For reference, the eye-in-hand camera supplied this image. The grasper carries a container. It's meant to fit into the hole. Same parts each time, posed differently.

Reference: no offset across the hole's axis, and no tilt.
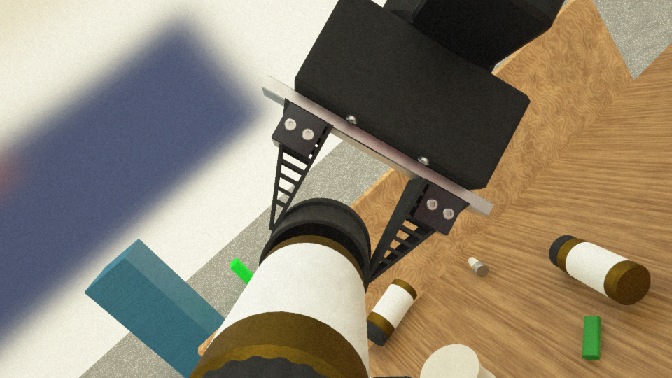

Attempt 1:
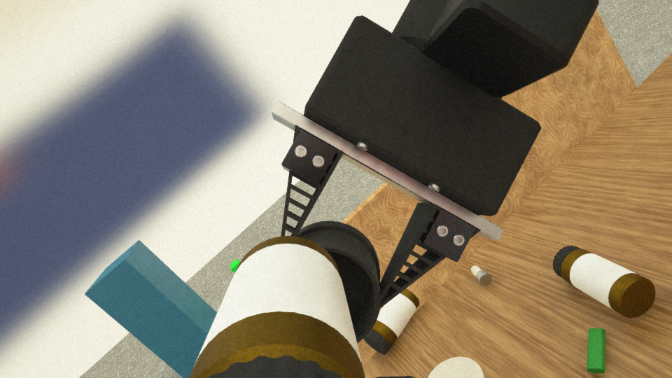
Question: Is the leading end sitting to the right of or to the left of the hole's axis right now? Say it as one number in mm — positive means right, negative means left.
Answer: -15

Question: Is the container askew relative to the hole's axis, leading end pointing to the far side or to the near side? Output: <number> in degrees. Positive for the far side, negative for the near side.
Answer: 2
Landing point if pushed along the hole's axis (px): (292, 276)

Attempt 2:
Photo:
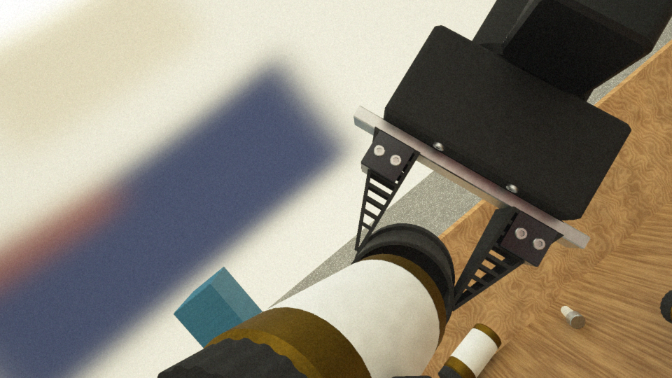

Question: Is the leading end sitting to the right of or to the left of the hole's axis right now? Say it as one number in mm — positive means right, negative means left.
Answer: -1
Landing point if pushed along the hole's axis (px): (396, 289)

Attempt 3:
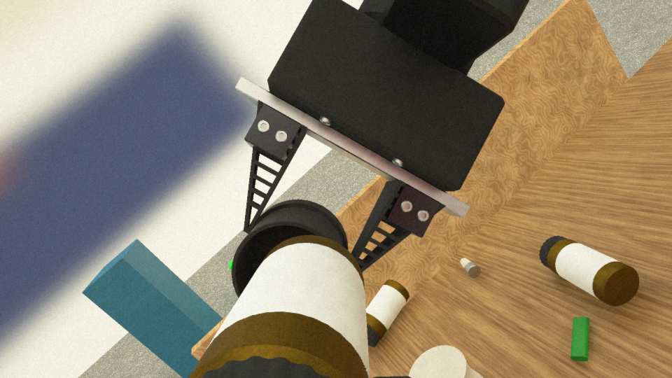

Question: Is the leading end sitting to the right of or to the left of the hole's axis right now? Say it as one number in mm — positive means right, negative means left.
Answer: 10

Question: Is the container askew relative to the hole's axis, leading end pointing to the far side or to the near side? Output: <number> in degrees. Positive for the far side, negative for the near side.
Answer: 0
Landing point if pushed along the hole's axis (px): (313, 274)

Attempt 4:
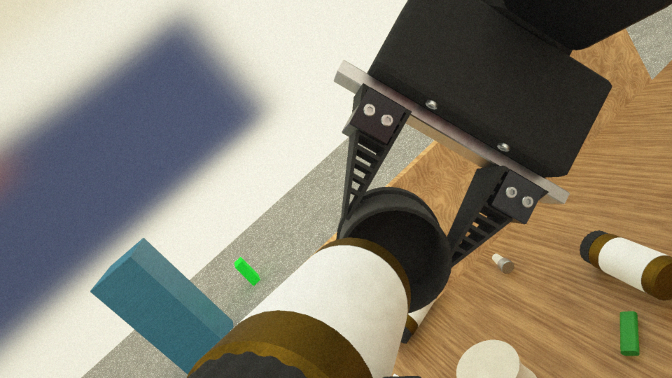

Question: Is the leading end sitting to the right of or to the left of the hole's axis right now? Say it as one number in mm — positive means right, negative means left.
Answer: -15

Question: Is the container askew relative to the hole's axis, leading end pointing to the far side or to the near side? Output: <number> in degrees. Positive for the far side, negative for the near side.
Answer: 2
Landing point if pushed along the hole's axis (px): (356, 276)

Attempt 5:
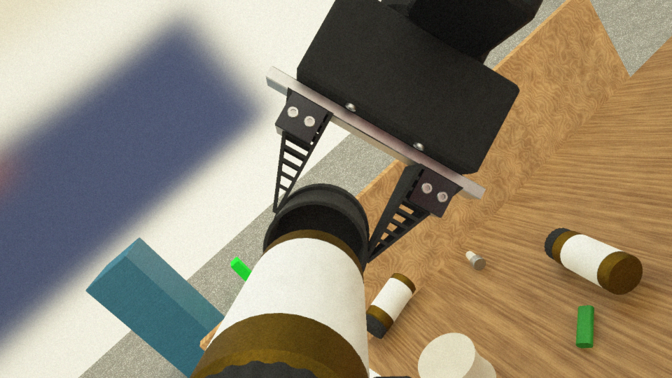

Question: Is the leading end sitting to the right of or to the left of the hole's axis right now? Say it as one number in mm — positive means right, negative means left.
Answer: 1

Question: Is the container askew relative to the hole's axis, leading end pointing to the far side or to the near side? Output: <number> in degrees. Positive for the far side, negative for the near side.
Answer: -2
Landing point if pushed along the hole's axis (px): (315, 258)

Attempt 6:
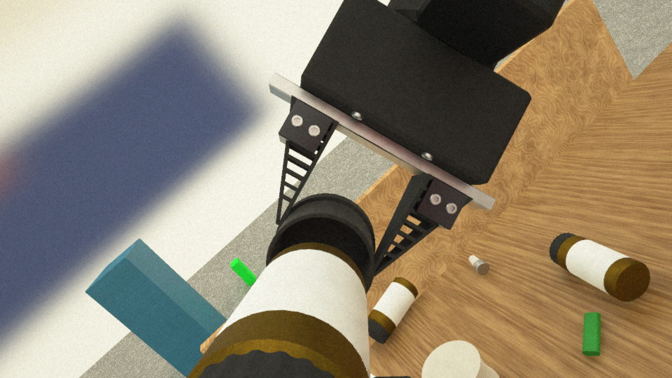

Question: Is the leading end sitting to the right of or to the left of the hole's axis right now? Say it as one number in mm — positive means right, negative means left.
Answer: 0

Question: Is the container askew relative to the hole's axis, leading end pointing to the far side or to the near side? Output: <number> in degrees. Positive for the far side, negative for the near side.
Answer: 3
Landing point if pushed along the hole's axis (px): (316, 276)

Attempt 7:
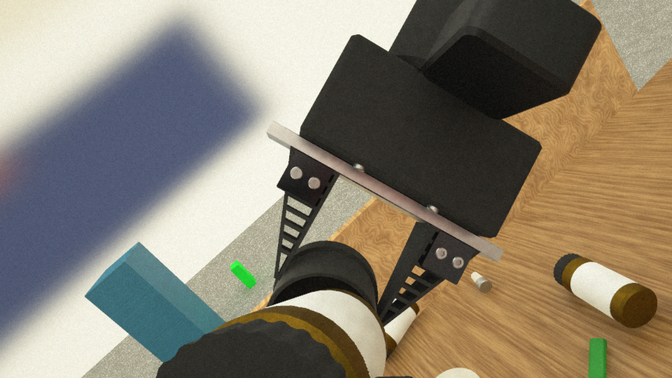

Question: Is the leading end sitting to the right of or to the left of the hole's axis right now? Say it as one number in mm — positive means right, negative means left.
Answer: 6

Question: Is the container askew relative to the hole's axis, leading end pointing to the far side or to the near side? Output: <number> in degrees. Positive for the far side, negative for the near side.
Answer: 19
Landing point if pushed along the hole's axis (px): (334, 331)
